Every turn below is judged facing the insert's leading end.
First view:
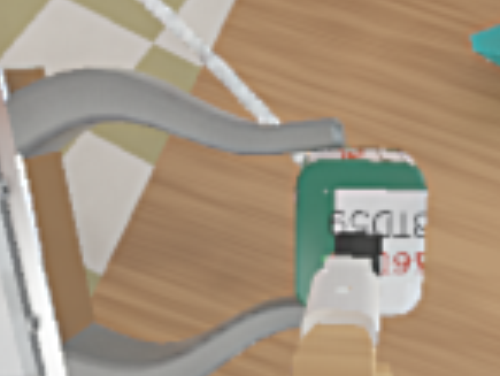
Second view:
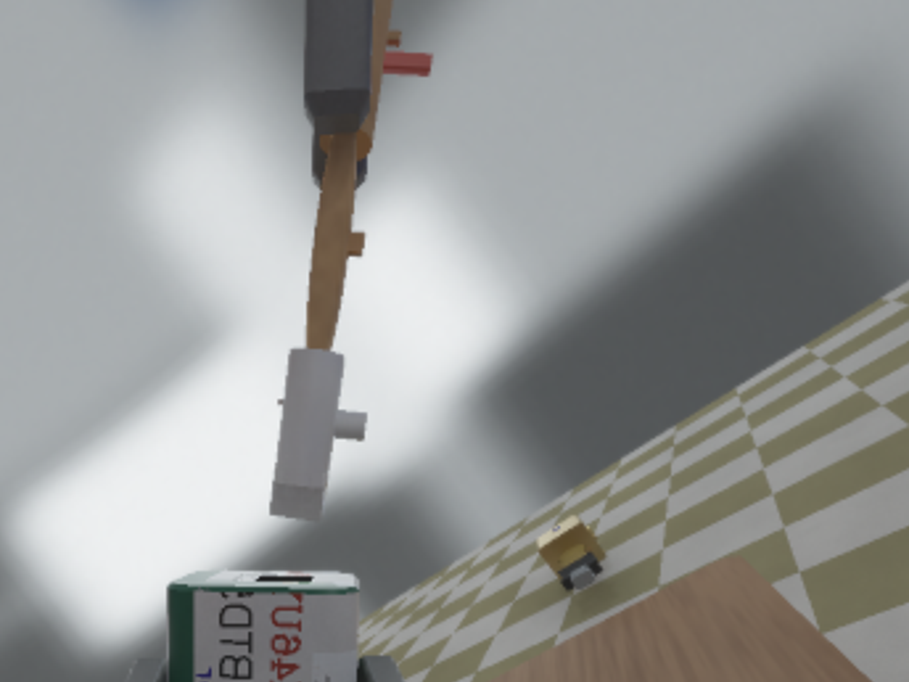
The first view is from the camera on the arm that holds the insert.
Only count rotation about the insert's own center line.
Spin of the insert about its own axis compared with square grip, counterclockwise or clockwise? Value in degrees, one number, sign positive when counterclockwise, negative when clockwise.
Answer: -0.3
